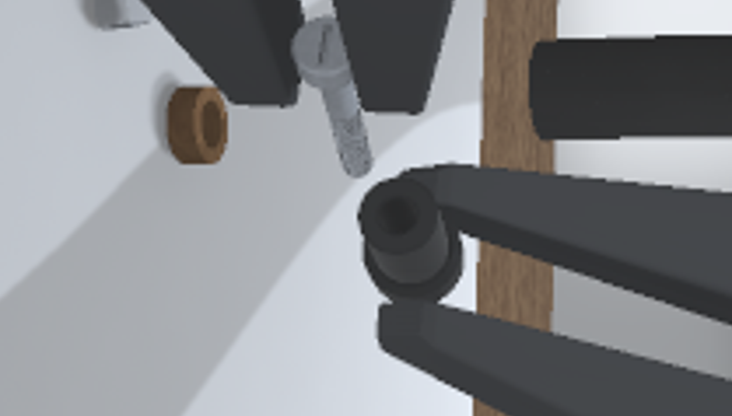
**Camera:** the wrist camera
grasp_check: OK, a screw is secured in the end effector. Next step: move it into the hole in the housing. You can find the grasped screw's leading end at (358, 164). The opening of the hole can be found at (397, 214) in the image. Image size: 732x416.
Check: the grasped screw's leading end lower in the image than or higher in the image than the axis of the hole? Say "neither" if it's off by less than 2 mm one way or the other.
neither

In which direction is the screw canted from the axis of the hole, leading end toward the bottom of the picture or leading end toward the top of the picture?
Down

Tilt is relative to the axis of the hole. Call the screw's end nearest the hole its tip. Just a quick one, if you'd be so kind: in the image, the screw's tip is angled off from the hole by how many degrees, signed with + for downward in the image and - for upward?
+9°

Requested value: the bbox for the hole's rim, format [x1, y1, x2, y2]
[379, 197, 416, 232]

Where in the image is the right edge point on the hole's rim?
(416, 215)

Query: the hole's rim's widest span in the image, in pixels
37 px

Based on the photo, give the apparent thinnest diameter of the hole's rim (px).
35 px

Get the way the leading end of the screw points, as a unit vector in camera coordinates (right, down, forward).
[-0.07, 0.43, 0.90]

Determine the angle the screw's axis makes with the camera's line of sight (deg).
25°

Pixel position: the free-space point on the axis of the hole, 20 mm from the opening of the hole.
(377, 165)

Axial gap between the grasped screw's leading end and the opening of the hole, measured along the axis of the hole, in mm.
Hard to tell from nearly end-on: about 13 to 31 mm. A look from the side would help.

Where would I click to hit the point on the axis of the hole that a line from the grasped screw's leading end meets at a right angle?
(380, 173)

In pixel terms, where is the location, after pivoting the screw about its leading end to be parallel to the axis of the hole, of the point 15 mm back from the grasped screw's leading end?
(337, 120)

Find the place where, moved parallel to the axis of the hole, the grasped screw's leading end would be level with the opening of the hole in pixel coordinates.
(377, 207)
